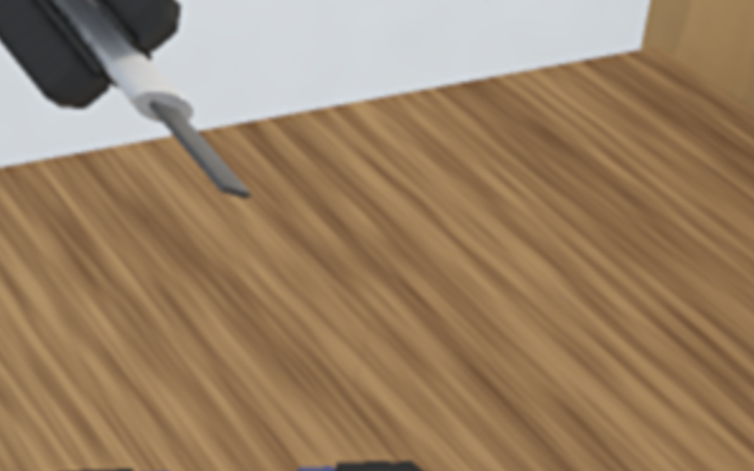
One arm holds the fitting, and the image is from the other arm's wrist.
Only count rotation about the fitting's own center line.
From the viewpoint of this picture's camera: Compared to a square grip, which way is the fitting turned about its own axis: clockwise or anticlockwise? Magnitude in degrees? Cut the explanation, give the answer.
anticlockwise, 19°
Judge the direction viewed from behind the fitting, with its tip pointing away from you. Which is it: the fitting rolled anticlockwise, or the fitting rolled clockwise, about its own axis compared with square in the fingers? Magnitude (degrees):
clockwise, 19°
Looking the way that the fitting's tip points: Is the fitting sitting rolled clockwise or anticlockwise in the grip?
clockwise
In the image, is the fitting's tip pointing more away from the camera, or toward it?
toward
